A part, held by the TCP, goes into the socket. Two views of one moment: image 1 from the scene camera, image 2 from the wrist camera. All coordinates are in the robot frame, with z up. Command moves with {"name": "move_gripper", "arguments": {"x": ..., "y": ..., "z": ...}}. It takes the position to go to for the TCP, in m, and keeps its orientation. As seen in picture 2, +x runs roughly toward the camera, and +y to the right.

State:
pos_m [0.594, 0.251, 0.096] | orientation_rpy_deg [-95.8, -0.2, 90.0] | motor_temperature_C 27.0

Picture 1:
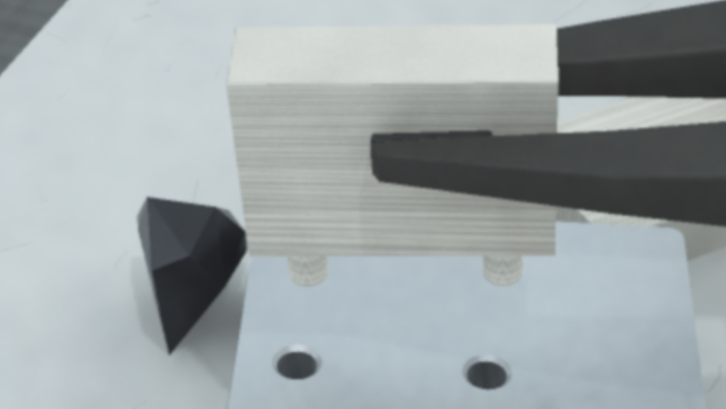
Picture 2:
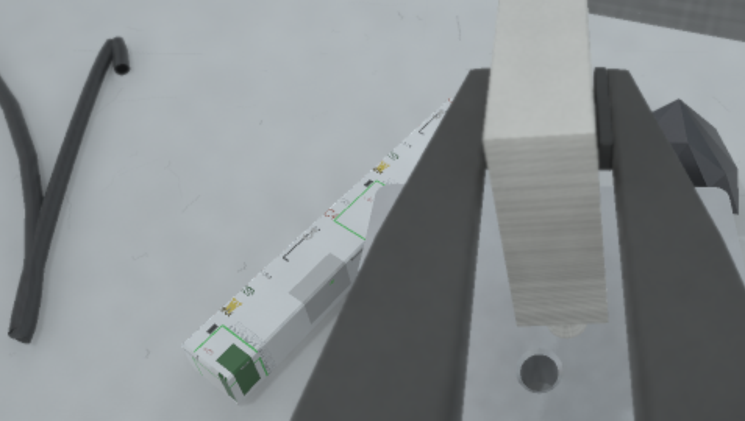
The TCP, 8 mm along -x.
{"name": "move_gripper", "arguments": {"x": 0.586, "y": 0.251, "z": 0.096}}
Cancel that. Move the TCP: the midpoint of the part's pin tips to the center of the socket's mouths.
{"name": "move_gripper", "arguments": {"x": 0.592, "y": 0.245, "z": 0.074}}
